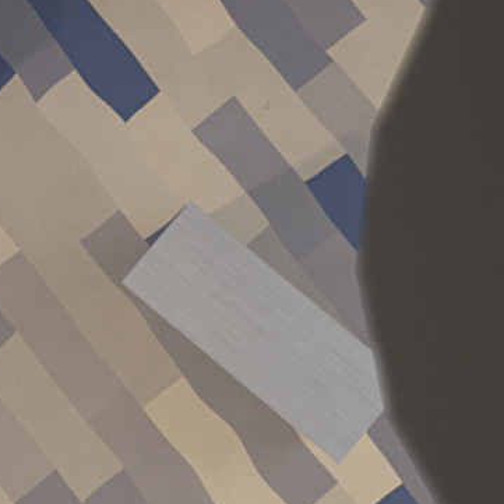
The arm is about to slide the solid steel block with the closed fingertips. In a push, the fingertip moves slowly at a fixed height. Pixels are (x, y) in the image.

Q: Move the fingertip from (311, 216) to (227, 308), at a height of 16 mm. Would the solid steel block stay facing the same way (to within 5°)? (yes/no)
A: no
